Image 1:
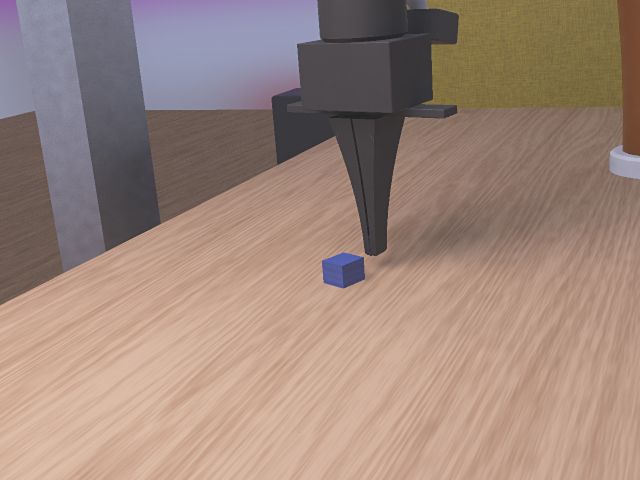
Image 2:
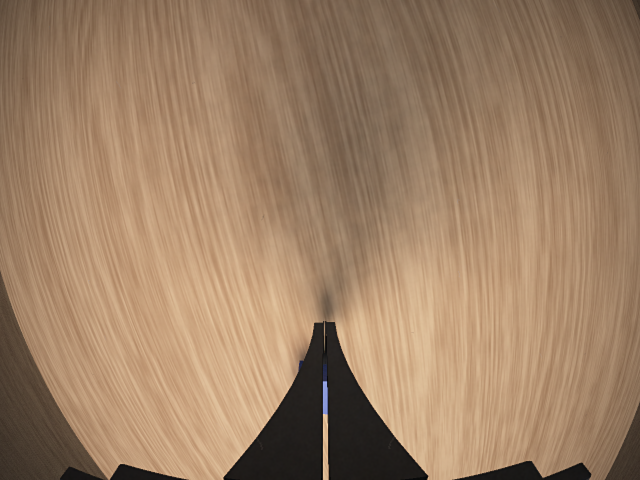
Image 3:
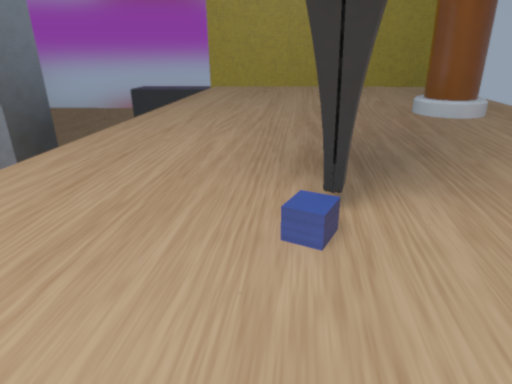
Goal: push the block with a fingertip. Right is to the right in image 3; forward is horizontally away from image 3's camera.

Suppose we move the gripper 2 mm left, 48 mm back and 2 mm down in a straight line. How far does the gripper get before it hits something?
About 19 mm
